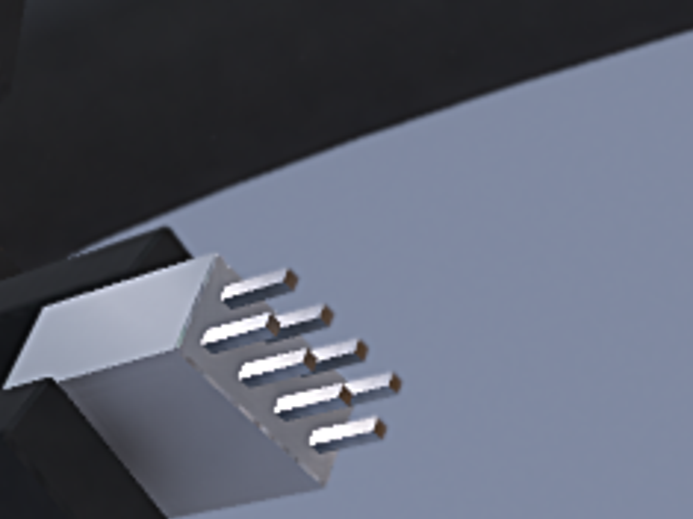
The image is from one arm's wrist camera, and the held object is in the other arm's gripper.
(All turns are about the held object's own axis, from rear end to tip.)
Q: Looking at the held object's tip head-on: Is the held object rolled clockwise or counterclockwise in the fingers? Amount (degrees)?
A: 11° counterclockwise
